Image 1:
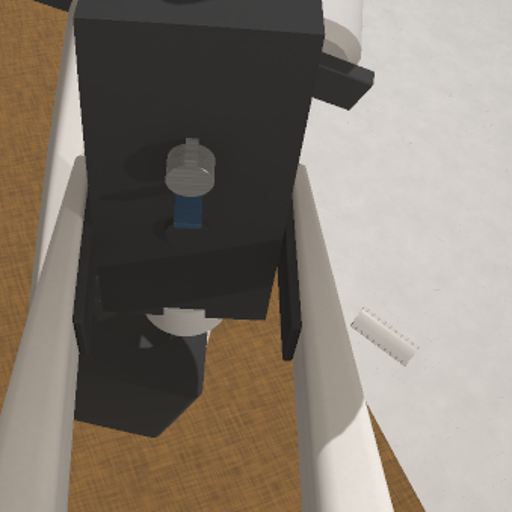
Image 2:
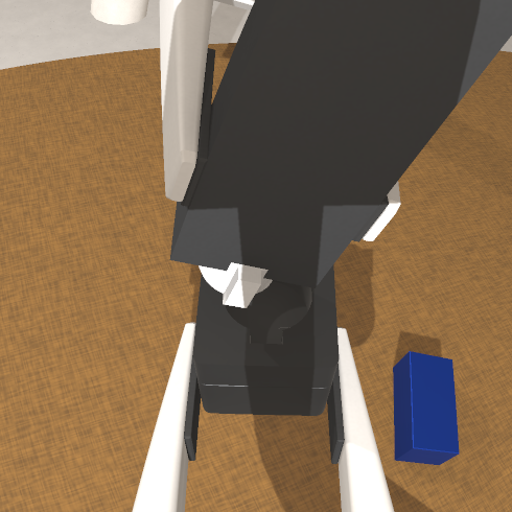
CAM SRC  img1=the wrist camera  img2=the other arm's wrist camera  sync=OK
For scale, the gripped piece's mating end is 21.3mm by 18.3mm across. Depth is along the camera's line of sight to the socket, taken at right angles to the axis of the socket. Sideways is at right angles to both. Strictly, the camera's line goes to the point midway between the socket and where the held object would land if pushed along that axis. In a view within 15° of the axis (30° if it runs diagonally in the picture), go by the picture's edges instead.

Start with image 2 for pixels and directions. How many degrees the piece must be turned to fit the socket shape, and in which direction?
3° clockwise
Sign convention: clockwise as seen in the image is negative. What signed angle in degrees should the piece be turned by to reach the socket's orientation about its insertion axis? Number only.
-3
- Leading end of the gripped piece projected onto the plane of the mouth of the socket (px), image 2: [233, 286]
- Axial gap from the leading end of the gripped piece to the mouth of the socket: 7.4 mm
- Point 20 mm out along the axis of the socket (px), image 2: [270, 237]
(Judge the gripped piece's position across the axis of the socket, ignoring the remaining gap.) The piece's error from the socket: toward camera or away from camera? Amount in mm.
Away from camera, 2.0 mm.
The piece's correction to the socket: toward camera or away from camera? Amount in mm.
Toward camera, 2.0 mm.
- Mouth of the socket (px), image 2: [267, 293]
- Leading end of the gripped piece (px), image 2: [232, 267]
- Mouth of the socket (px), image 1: [138, 302]
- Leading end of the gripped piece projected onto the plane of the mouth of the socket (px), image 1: [173, 318]
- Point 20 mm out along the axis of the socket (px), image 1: [168, 256]
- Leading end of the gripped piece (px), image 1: [185, 303]
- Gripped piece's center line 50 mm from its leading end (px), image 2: [327, 94]
